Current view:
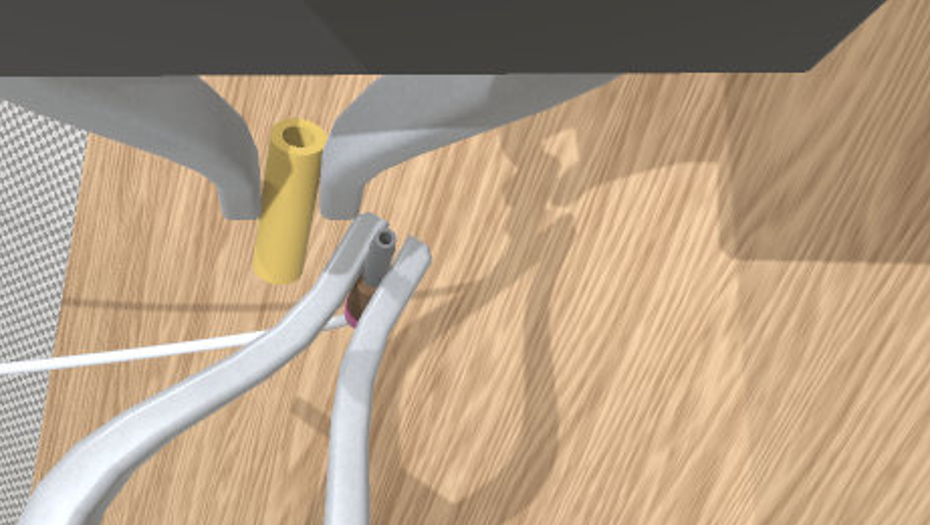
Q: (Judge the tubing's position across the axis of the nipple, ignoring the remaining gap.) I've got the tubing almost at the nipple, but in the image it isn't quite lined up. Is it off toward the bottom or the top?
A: bottom
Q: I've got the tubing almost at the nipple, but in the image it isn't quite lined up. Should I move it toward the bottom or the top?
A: top
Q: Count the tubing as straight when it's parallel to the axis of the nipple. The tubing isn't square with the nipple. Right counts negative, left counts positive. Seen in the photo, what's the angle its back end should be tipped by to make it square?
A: 7°
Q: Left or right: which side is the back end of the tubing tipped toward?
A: Right
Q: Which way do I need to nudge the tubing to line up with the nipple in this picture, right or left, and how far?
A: Right, 18.3 mm
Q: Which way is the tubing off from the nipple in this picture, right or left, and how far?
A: Left, 18.3 mm
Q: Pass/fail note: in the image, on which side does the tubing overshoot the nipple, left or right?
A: Left
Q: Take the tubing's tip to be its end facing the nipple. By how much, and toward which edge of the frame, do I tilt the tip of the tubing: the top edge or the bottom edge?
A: 31° toward the top edge
